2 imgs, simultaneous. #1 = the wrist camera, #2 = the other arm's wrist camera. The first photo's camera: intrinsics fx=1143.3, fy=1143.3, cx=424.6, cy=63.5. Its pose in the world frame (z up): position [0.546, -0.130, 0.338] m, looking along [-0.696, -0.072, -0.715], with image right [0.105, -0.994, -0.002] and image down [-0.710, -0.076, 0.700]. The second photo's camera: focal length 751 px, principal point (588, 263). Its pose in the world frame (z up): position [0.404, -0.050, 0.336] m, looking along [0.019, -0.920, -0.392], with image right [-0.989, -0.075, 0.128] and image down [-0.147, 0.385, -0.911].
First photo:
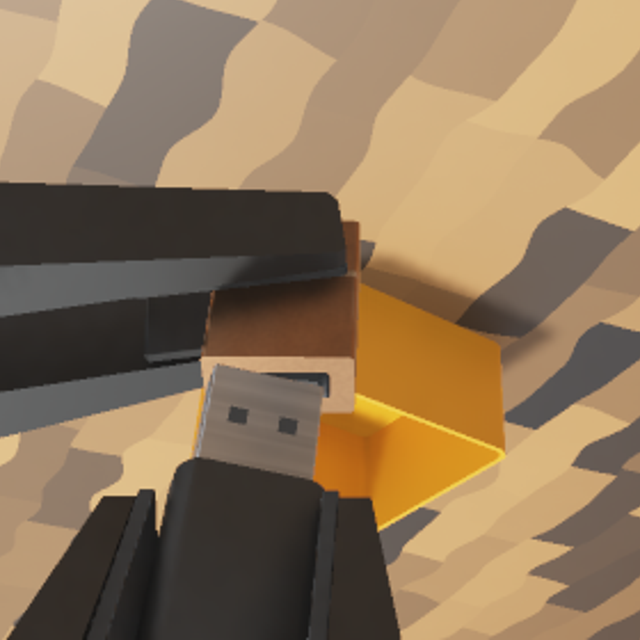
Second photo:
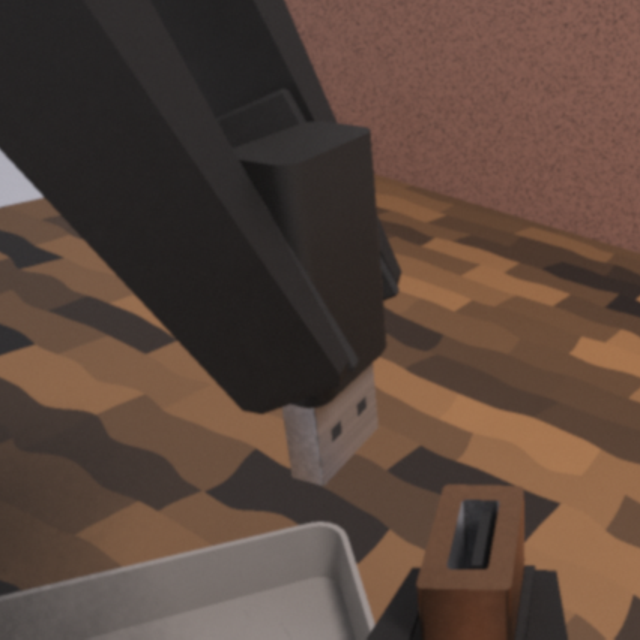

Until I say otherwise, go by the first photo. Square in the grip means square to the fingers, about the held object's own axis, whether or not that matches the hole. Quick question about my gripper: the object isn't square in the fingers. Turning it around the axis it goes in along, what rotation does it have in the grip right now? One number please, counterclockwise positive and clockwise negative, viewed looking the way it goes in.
-17°

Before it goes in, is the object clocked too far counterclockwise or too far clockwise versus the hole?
clockwise

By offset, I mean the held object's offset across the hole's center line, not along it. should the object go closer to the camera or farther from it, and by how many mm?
farther from the camera, 16.6 mm

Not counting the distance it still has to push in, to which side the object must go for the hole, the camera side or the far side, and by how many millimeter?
To the far side, 16.6 mm.

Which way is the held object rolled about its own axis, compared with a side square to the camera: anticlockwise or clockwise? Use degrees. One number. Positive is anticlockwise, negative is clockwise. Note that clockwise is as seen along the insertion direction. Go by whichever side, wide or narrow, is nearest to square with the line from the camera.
-8

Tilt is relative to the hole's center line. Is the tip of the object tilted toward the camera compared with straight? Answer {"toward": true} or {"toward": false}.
{"toward": true}

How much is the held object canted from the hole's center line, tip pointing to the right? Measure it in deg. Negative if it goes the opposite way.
2

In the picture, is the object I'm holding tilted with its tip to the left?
No
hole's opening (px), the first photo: (279, 385)
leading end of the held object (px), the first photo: (265, 385)
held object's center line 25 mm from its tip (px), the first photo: (227, 619)
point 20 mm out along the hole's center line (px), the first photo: (263, 535)
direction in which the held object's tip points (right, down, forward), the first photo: [0.03, -0.64, 0.77]
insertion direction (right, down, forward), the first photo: [-0.01, -0.62, 0.78]
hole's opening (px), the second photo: (474, 532)
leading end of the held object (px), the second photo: (337, 451)
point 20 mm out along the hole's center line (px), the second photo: (468, 402)
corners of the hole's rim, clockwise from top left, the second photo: (462, 499), (500, 500), (488, 570), (445, 569)
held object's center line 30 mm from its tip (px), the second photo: (312, 229)
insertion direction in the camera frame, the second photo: [-0.02, 0.92, 0.38]
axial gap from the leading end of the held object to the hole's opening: 12.1 mm
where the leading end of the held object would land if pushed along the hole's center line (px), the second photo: (347, 528)
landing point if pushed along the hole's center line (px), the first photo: (275, 298)
